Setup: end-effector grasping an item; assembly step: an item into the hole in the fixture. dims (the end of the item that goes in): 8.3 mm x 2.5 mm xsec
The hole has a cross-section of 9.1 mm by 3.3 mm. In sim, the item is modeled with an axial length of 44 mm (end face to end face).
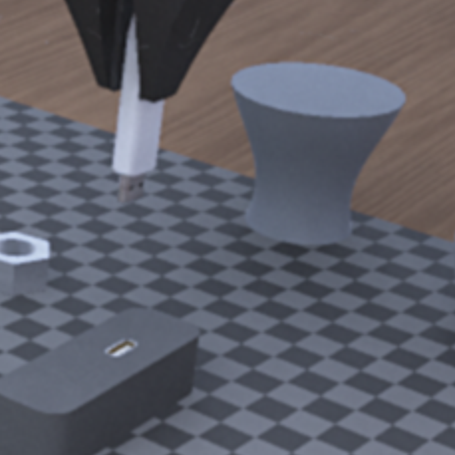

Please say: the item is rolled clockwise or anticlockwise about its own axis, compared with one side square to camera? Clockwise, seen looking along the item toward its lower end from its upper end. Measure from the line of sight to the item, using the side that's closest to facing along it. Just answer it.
Clockwise
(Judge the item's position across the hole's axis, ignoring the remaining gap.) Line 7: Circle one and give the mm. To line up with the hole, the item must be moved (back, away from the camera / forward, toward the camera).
Back, away from the camera, 12 mm
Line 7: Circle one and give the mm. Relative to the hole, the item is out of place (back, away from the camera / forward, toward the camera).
Forward, toward the camera, 12 mm
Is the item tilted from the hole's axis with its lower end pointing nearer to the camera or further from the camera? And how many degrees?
2 degrees nearer
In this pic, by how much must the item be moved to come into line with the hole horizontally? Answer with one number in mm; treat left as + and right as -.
-1 mm
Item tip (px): [130, 198]
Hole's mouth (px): [121, 348]
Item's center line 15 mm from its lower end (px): [137, 134]
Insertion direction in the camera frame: [-0.04, 0.91, 0.42]
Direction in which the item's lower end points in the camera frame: [-0.07, 0.92, 0.39]
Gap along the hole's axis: 43 mm
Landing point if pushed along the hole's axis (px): [113, 371]
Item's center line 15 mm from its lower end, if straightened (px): [136, 135]
